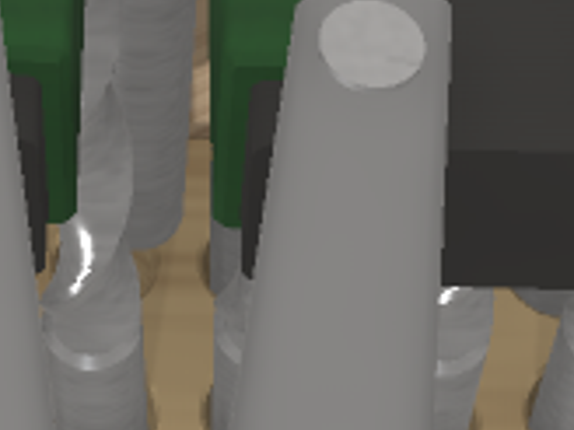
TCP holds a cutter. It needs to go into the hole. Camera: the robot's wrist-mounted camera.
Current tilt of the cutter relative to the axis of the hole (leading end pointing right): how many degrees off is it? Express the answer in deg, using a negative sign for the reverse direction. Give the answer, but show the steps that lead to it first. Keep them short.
Leading end at [136, 211]
20 mm back along its center line: [140, 75]
If it were straight, that would be at [129, 72]
The difference has a component of 10.7 px right
At about 13.64 px/mm, that's 10.7 / 13.64 = 0.8 mm
Its back end leans asin(0.8 / 20) = 2° that way, so its leading end points left
=> -2
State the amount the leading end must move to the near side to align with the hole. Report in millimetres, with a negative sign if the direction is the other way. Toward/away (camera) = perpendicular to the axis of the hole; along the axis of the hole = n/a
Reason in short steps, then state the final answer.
Leading end at [136, 211], hole at [104, 259]
Gap along the axis ≈ 11.2 mm
Pushed straight in, it lands at [140, 278]
Its miss has a component of 20.4 px to the near side
Scale that way ≈ 10.88 px/mm
Offset = 20.4 / 10.88 = 1.9 mm
=> -1.9
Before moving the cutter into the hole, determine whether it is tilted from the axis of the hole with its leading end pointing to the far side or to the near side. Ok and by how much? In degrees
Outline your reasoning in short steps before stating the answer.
If it were straight, the cutter would be seen about 29° from end-on
It's seen about 29° from end-on
Its back end leans 29 - 29 = 0°
=> 0°
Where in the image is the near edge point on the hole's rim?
[107, 308]
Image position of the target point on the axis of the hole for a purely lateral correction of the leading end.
[99, 193]
